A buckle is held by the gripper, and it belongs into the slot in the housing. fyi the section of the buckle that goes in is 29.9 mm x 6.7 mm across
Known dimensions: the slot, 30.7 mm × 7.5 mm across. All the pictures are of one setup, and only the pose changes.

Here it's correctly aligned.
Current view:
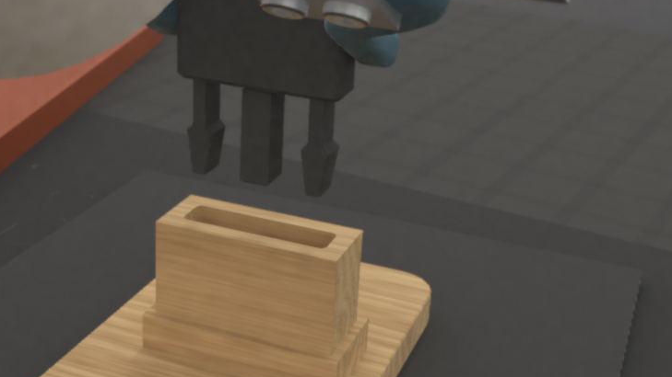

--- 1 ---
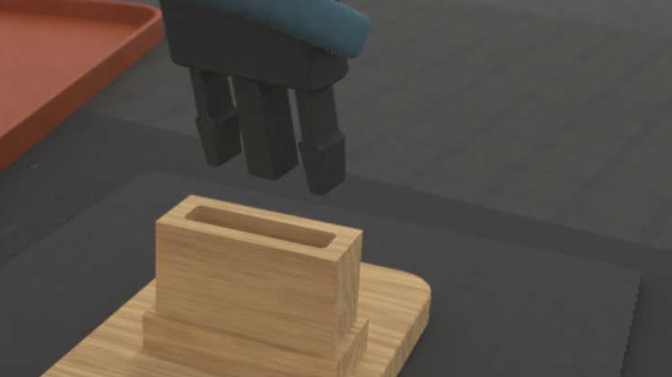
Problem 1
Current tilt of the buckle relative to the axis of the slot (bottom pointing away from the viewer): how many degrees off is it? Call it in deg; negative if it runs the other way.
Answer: +6
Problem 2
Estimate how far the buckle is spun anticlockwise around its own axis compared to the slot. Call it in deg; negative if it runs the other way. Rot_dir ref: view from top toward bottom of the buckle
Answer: -17
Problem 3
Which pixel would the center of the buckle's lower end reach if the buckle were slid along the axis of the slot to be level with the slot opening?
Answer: (270, 272)
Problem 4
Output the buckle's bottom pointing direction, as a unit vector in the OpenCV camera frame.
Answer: [0.13, 0.89, 0.43]

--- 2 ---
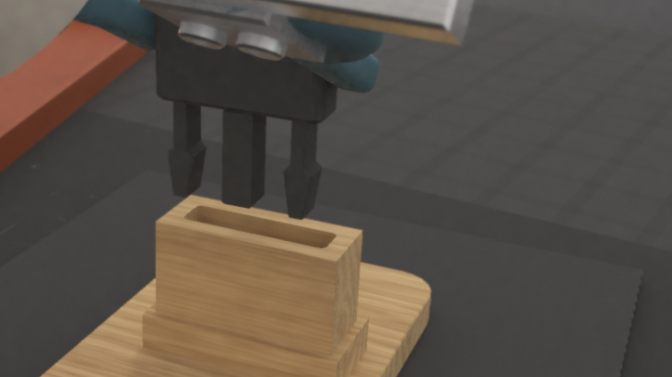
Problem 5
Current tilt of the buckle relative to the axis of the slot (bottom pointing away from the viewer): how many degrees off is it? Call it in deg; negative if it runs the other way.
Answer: 0
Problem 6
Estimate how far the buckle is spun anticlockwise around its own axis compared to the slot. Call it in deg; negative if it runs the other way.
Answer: +1
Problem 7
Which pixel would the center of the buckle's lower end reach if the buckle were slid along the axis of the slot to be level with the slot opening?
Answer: (242, 234)
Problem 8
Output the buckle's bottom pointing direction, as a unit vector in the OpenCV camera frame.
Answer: [-0.04, 0.94, 0.33]

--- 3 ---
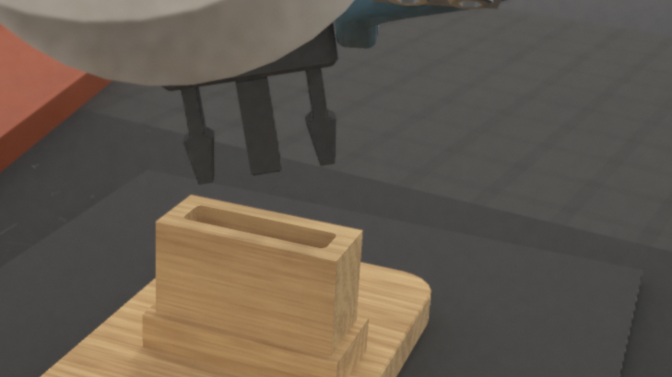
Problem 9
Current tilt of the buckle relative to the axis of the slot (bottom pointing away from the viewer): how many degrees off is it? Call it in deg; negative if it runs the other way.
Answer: -4
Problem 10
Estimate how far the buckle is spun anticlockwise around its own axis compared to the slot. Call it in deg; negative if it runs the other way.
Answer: +25
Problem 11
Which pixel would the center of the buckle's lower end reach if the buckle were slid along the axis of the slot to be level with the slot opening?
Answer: (264, 221)
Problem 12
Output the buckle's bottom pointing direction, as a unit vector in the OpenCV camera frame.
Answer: [0.14, 0.95, 0.27]

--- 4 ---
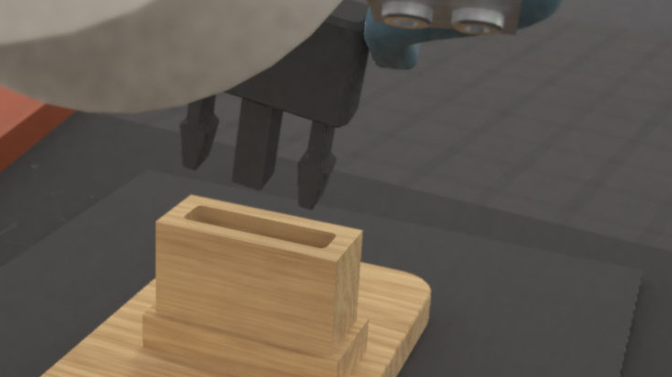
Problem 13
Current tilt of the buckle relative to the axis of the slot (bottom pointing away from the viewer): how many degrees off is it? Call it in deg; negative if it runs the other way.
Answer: +13
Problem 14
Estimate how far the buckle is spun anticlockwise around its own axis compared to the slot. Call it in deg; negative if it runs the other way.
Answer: +2
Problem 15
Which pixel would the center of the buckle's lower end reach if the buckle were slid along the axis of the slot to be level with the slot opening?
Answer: (250, 235)
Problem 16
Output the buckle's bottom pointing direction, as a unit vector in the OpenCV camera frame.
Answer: [-0.14, 0.83, 0.53]

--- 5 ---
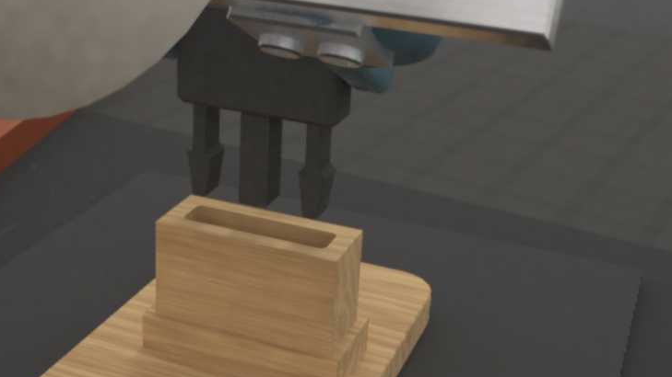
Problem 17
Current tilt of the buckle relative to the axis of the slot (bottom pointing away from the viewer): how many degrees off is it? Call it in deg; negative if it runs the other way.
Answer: 0
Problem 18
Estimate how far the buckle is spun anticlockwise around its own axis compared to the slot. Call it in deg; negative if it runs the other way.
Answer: 0
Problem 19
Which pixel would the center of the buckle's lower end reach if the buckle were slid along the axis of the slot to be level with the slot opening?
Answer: (258, 220)
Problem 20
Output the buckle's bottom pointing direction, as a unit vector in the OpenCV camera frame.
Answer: [-0.05, 0.94, 0.33]

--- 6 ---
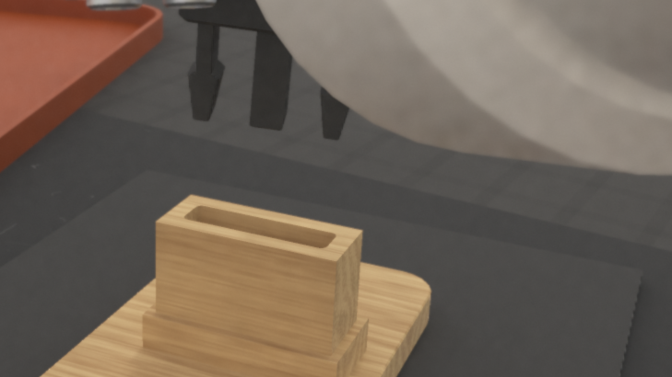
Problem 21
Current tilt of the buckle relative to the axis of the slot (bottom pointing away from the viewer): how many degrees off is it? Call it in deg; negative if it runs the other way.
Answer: +10
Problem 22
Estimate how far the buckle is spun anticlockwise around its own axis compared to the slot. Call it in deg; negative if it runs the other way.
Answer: +15
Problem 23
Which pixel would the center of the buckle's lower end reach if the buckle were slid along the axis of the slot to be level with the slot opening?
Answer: (264, 243)
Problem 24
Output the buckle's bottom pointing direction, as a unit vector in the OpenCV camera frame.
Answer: [-0.10, 0.87, 0.48]

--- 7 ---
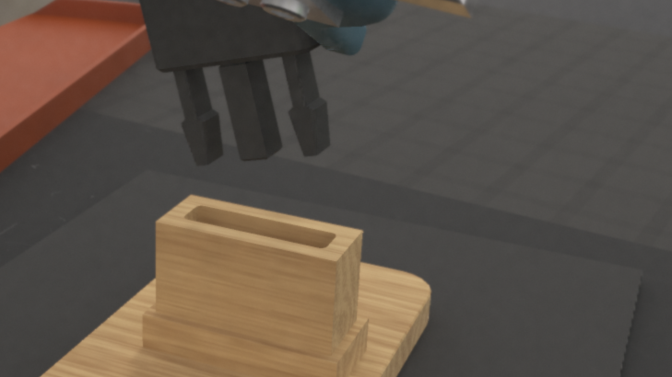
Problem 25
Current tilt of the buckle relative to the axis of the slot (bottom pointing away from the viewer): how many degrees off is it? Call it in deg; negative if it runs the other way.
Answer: -7
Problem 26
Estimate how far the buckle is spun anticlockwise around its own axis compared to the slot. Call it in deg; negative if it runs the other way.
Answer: -3
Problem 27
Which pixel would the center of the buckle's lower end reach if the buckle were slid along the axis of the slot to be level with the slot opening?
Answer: (259, 226)
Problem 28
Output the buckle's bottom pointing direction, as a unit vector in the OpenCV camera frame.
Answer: [0.21, 0.95, 0.22]
